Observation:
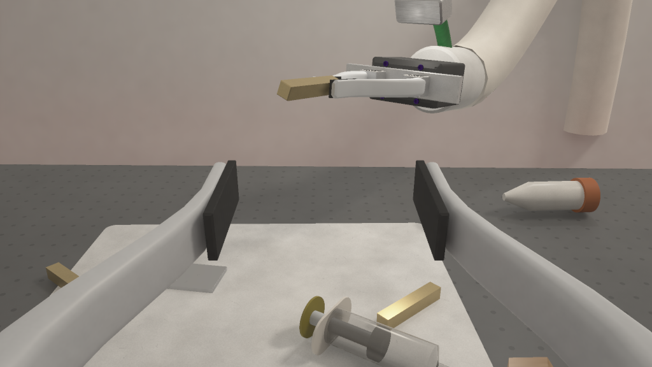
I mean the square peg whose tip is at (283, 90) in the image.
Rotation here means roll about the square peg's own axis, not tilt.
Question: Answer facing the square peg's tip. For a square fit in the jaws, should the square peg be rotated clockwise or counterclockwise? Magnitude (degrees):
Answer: 19 degrees counterclockwise
